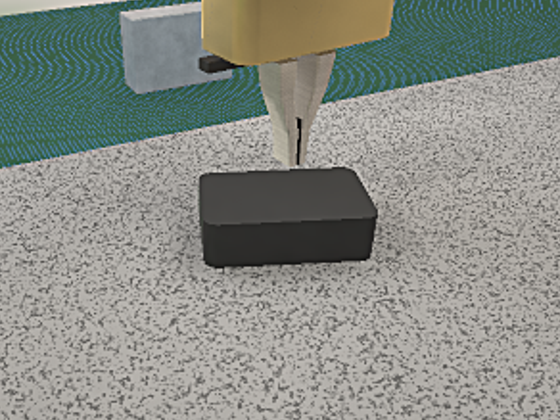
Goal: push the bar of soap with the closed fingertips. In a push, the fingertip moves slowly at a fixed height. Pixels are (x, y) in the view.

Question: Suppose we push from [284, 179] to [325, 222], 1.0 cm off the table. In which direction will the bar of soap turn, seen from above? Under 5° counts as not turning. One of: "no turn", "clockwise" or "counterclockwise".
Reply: clockwise
